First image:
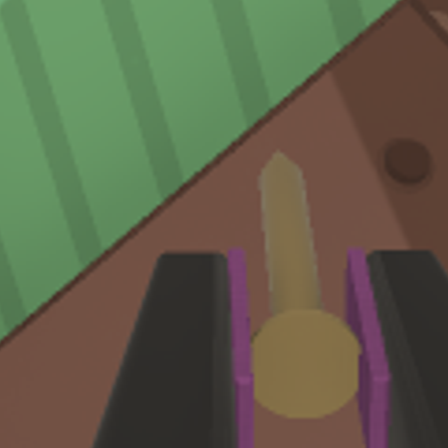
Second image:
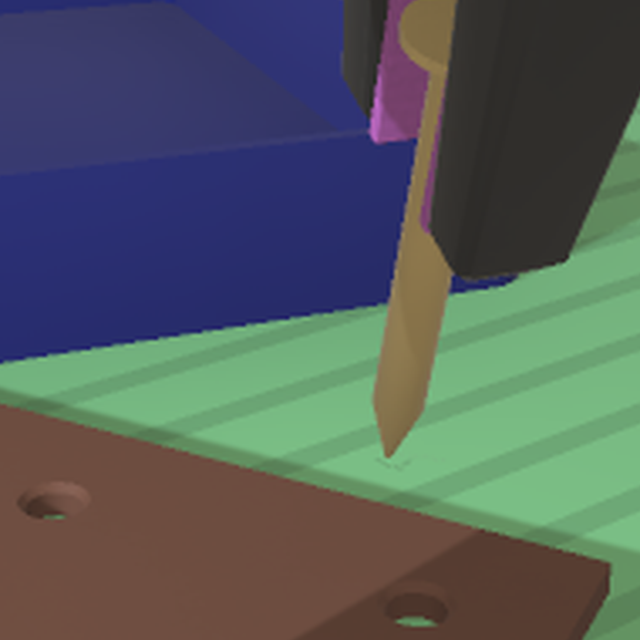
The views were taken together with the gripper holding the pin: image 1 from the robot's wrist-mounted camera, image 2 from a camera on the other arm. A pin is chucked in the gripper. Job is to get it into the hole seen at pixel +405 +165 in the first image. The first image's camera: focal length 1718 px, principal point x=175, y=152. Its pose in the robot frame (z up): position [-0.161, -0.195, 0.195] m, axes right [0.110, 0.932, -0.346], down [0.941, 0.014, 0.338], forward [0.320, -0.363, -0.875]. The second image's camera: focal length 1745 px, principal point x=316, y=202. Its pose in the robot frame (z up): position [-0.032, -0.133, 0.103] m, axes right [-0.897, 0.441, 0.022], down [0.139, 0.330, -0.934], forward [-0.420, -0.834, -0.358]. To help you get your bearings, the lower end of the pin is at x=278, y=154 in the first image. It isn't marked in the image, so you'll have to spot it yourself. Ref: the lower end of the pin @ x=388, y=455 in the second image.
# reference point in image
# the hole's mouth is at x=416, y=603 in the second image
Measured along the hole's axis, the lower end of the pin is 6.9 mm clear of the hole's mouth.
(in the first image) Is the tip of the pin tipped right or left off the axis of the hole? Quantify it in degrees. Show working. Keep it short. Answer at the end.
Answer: Tip at x=278, y=154
30 mm back along its center line: x=293, y=280
If it were straight, that would be at x=184, y=261
The difference has a component of 104.1 px right
At about 10.22 px/mm, that's 104.1 / 10.22 = 10.2 mm
Its rear end leans asin(10.2 / 30) = 20° that way, so its tip points left
Answer: left, 20 deg
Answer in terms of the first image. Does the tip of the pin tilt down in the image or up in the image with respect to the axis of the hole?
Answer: up
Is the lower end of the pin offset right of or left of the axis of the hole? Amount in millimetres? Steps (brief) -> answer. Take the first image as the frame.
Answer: Tip at x=278, y=154, hole at x=405, y=165
Gap along the axis ≈ 6.9 mm
Pushed straight in, it lands at x=296, y=133
Its miss has a component of 110.5 px left
Scale that way ≈ 8.72 px/mm
Offset = 110.5 / 8.72 = 12.7 mm
Answer: left, 12.7 mm
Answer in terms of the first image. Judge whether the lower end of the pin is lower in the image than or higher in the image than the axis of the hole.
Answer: higher
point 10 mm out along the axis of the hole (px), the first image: x=383, y=198
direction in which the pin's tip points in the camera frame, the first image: [0.01, -0.39, 0.92]
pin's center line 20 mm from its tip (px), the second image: x=419, y=293
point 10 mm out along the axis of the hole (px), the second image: x=422, y=499
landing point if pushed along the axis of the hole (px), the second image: x=385, y=522
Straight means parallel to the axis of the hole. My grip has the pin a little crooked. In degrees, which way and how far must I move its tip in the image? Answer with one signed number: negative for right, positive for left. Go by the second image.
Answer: -6°
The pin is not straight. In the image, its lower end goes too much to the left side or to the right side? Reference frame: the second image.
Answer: left
